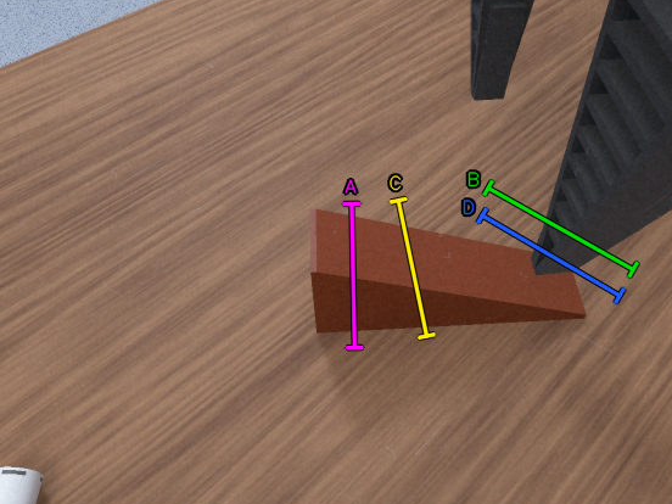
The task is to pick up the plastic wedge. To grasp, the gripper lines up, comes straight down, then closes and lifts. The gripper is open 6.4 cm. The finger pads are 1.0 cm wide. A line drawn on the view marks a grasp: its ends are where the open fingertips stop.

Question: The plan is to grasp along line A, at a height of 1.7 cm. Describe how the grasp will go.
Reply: It's held firmly, and lifts cleanly.
